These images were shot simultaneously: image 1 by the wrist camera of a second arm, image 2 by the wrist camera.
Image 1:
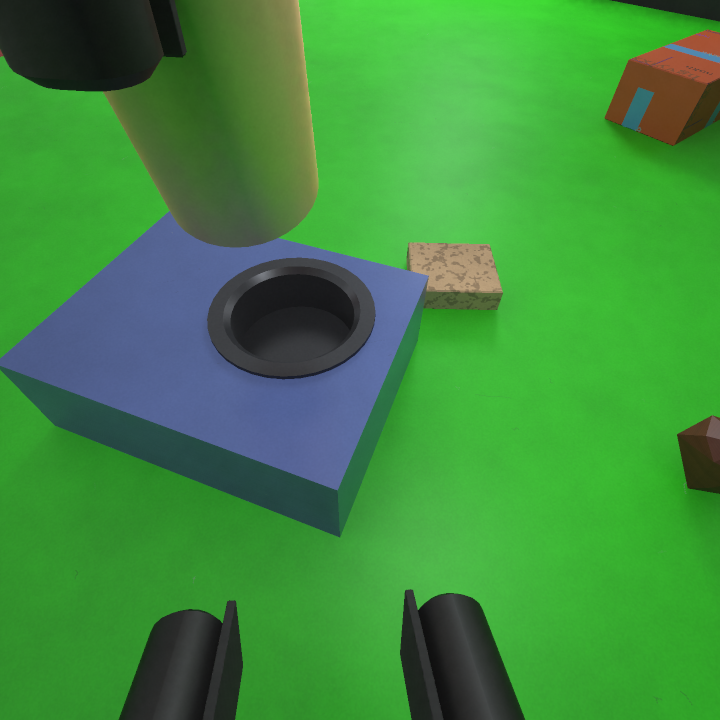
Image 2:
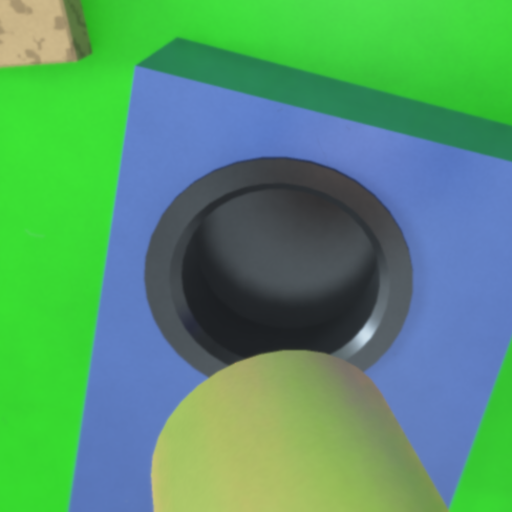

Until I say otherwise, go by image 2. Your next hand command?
Swing the gripped pipe's back end 16 deg left and 4 deg to the far side, pivoting on its leading end. Shift the gripped pipe 0.005 m left and 0.006 m to the near side. Then push it straight in.
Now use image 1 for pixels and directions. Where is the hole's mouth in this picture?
(292, 310)
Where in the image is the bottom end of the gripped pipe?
(243, 185)
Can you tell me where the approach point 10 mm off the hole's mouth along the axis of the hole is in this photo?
(289, 287)
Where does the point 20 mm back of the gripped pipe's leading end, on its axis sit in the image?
(220, 114)
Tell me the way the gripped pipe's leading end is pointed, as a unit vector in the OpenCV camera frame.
[0.00, 0.39, 0.92]
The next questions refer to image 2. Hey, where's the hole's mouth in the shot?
(281, 285)
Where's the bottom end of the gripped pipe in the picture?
(278, 456)
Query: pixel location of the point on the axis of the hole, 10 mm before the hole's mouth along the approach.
(276, 308)
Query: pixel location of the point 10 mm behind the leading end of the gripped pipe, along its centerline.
(291, 497)
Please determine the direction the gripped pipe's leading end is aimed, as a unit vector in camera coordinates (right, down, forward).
[-0.37, -0.34, 0.86]
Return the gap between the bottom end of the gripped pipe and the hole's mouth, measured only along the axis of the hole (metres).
0.046
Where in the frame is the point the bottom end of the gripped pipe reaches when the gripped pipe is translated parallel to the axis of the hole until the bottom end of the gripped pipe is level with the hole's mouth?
(299, 315)
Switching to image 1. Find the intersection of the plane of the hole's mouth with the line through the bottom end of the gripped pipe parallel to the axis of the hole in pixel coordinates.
(269, 315)
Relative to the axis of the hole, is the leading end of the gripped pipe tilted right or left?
Right
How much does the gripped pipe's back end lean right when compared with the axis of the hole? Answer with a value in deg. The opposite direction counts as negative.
-4
